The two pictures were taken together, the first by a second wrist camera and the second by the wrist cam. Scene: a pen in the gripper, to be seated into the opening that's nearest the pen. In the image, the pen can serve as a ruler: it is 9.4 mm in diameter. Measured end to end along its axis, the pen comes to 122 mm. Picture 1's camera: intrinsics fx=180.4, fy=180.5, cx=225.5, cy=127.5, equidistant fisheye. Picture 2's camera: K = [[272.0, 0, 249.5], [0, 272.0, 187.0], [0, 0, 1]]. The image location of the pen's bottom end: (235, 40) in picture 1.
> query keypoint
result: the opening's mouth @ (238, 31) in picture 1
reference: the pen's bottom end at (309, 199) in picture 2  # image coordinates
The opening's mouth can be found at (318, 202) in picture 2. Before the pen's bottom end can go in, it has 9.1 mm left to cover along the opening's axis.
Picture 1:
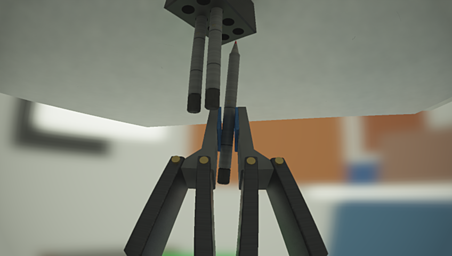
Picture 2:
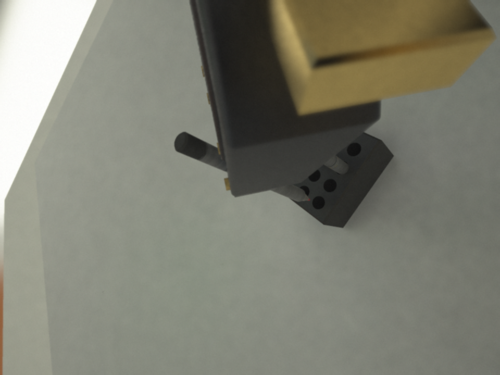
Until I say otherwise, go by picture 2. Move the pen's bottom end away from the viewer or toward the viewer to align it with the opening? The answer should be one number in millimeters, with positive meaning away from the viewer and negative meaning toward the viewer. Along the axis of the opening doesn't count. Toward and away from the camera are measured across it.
-3

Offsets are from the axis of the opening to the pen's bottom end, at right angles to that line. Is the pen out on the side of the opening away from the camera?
Yes

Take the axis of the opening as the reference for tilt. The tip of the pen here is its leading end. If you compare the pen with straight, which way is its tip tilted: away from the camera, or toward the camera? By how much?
Toward the camera, 2 degrees

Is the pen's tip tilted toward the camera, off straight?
Yes.

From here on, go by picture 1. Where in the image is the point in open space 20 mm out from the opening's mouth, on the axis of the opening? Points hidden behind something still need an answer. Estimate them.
(238, 49)

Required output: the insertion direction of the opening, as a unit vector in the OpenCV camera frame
[0.02, -0.99, 0.15]

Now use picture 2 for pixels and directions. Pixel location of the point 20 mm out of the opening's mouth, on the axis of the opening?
(306, 199)

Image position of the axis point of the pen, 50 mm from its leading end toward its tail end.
(272, 183)

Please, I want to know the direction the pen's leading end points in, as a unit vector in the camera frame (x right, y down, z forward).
[0.62, 0.24, 0.74]

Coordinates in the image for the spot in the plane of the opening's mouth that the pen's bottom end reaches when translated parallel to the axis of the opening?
(314, 201)

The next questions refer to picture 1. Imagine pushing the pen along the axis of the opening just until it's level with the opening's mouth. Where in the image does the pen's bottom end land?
(235, 33)

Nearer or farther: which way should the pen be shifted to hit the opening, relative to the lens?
Nearer

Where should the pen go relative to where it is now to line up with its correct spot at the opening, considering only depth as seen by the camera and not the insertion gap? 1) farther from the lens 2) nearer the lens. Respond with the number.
2
